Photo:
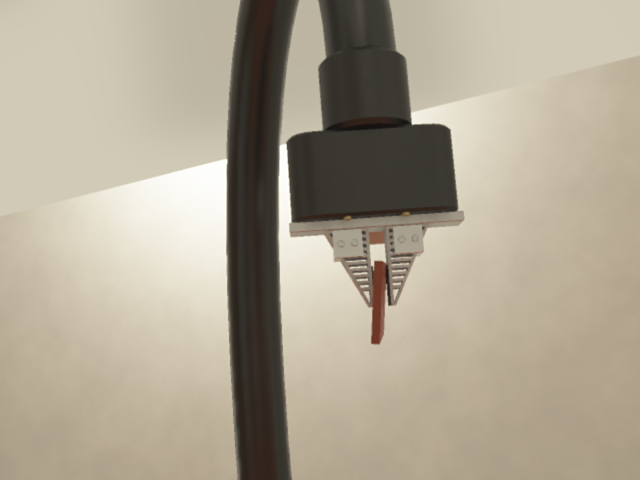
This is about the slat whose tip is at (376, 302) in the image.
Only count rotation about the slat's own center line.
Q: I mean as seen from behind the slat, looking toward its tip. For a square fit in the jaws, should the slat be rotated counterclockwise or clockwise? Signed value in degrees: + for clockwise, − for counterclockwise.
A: 7
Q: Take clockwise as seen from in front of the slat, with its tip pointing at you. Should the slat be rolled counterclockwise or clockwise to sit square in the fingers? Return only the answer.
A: Counterclockwise
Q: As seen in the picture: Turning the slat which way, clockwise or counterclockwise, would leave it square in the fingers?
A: Counterclockwise
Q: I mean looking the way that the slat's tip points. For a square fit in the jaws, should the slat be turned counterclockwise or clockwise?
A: Clockwise
